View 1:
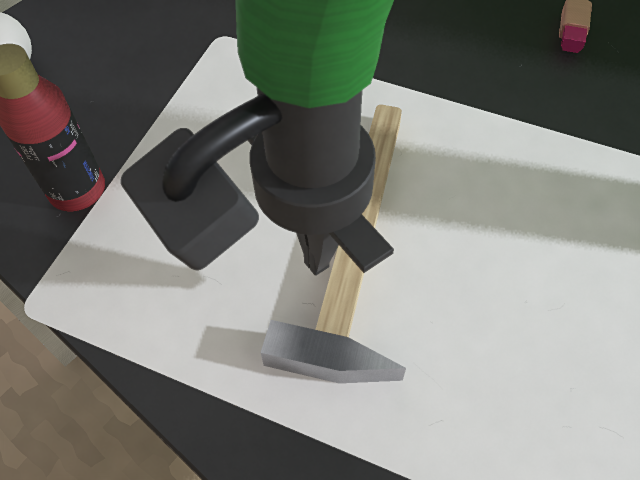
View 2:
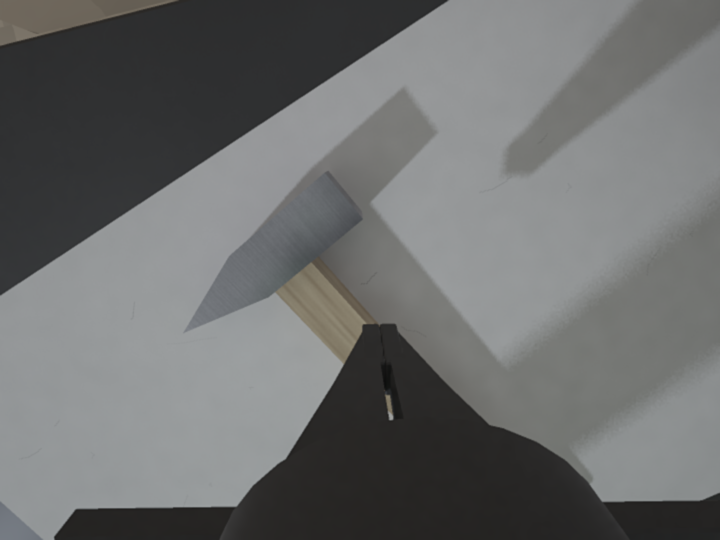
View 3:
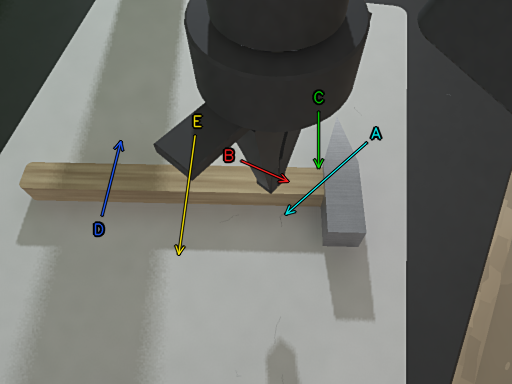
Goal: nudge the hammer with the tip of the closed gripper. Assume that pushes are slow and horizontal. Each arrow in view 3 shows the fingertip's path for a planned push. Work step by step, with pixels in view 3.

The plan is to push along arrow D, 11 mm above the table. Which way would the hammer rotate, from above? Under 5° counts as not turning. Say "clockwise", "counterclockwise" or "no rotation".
Center of mass: (317, 188)
Path: (102, 215) to (120, 141)
Looking along the push, its line passes 146 mm left of the center of mass.
Pushing on the left turns it clockwise.
Answer: clockwise
